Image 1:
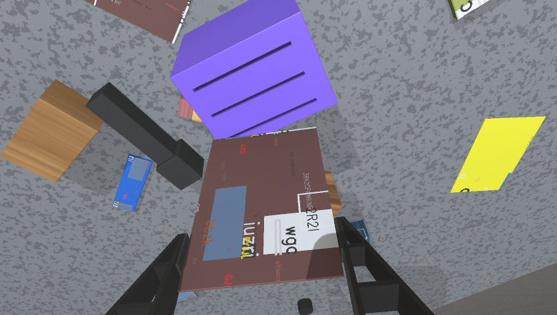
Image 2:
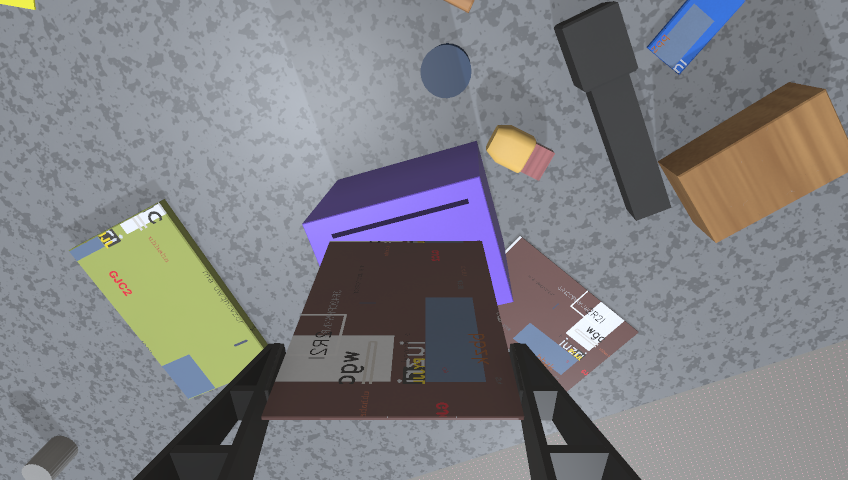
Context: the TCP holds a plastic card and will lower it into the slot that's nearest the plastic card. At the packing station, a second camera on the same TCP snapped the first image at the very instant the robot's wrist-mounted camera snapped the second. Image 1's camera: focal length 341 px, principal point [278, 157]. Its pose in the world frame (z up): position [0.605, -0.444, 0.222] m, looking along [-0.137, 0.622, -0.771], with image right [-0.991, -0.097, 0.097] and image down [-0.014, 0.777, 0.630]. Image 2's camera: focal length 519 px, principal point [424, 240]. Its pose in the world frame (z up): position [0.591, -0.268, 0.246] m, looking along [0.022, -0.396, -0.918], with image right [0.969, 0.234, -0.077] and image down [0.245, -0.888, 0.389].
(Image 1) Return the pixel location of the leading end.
[264, 133]
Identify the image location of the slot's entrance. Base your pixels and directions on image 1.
[271, 119]
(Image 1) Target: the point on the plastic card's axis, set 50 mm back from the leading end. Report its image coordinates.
[261, 203]
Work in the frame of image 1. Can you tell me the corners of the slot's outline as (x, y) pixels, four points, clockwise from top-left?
[227, 137], [315, 98], [316, 101], [229, 140]
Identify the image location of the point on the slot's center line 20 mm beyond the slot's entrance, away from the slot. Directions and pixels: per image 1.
[274, 141]
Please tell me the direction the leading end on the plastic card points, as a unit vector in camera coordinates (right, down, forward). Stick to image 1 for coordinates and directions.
[-0.02, -0.62, 0.79]
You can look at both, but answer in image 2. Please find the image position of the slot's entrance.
[398, 219]
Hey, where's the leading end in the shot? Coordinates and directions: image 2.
[405, 241]
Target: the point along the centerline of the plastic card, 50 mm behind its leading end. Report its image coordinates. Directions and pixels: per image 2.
[400, 320]
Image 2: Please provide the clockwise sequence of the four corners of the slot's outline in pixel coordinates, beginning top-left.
[332, 234], [466, 198], [468, 203], [333, 238]
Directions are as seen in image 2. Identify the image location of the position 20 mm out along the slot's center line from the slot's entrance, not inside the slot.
[391, 239]
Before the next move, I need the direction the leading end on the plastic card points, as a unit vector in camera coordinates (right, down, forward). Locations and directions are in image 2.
[0.00, -0.42, 0.91]
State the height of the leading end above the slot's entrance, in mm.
15.7 mm
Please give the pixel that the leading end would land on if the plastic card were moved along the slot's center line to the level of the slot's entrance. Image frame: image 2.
[410, 225]
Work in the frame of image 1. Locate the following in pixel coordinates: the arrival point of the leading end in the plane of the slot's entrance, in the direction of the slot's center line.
[262, 117]
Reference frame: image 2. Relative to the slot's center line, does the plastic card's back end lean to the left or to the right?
Right
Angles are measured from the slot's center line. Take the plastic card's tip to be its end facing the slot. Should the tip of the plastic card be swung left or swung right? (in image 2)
It should be swung right.
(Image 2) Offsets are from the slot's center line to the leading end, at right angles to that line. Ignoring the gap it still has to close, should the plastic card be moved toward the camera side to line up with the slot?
Yes
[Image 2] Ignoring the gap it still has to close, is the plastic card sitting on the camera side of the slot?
No
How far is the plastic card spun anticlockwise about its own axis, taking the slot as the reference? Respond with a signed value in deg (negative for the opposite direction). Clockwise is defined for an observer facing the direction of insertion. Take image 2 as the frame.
-17.0
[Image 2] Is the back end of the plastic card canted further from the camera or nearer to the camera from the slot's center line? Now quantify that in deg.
Further, 0.5 deg
